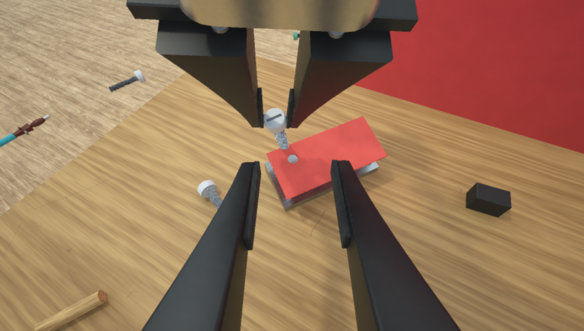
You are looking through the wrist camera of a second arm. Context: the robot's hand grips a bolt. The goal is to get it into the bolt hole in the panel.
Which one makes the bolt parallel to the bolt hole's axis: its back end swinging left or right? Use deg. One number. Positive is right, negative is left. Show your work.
Tip at (284, 145)
30 mm back along its center line: (277, 127)
If it were straight, that would be at (286, 127)
The difference has a component of 8.5 px left
At about 1.46 px/mm, that's 8.5 / 1.46 = 5.8 mm
Its back end leans asin(5.8 / 30) = 11° that way, so its tip points right
So: 11
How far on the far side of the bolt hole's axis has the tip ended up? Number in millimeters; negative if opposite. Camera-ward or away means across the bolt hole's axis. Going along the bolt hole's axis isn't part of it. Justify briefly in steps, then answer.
Tip at (284, 145), bolt hole at (292, 158)
Gap along the axis ≈ 3.2 mm
Pushed straight in, it lands at (284, 147)
Its miss has a component of 9.9 px away from the camera
Scale that way ≈ 1.15 px/mm
Offset = 9.9 / 1.15 = 8.6 mm
So: 8.6
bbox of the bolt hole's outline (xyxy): [287, 153, 298, 163]
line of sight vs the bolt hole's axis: 22 degrees
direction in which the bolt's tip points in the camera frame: [0.12, 0.36, 0.93]
